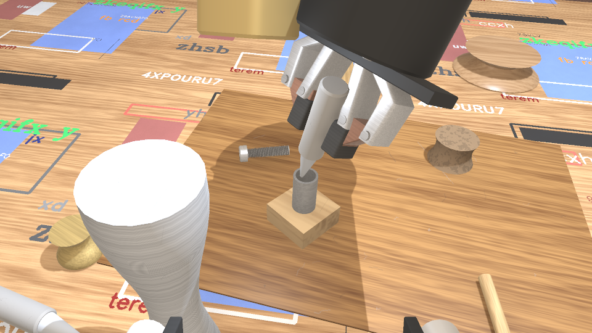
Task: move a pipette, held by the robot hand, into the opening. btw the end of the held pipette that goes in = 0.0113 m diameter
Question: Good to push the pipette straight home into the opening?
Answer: Not yet. Tilt the pipette's upper end 10 deg left and 11 deg away from the camera, pivoting on its tip. Move the pipette 2 mm right and 2 mm away from the camera. Then push it straight in.
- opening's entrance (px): (305, 175)
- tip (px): (301, 175)
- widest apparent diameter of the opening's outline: 20 px
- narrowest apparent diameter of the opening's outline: 14 px
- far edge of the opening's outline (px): (306, 168)
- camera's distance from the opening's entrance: 26.1 cm
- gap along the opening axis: 2 mm
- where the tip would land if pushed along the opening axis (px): (301, 177)
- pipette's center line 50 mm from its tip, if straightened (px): (306, 104)
